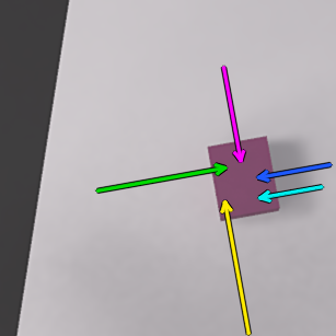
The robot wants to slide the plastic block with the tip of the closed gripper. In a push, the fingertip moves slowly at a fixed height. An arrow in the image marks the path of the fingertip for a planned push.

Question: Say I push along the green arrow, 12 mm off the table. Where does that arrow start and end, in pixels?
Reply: From [97, 190] to [225, 167]

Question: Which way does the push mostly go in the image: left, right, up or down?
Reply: right

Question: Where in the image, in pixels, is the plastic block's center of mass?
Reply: [243, 179]

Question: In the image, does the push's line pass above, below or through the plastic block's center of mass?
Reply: Above it

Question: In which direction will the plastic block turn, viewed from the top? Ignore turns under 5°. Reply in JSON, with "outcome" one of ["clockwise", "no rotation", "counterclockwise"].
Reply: {"outcome": "clockwise"}
